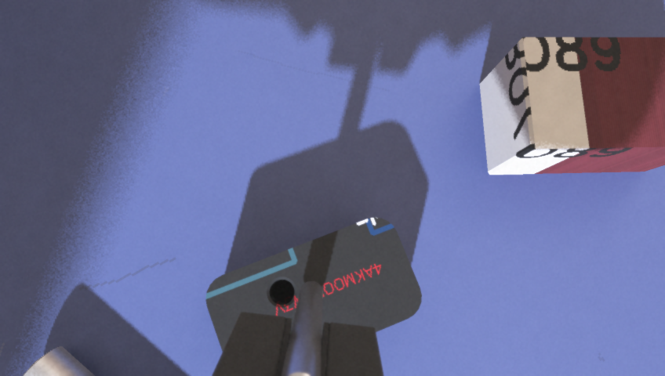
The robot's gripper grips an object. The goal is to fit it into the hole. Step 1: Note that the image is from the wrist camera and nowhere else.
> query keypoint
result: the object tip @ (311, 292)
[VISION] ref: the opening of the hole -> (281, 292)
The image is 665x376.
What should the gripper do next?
Swing the object's rear end 3° right and 13° up in the image, pivoting on its tip. Shift the object 8 mm left. Then slide it straight in.
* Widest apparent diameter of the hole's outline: 26 px
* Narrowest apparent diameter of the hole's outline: 25 px
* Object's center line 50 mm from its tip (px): (301, 371)
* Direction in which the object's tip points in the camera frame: [-0.01, -0.04, 1.00]
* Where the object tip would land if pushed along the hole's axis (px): (311, 291)
